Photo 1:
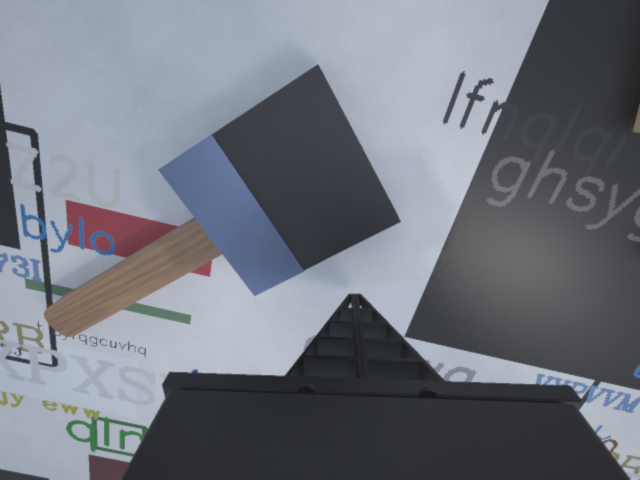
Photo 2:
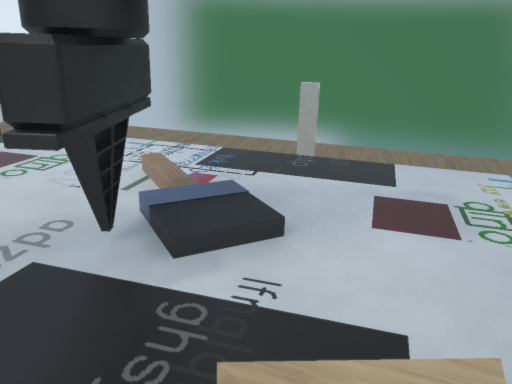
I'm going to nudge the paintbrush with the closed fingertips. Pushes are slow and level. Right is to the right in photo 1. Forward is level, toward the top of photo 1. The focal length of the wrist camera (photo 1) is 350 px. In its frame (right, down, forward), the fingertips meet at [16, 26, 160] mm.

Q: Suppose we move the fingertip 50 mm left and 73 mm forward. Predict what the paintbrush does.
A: It slides, and turns counterclockwise by about 35° (seen from above).
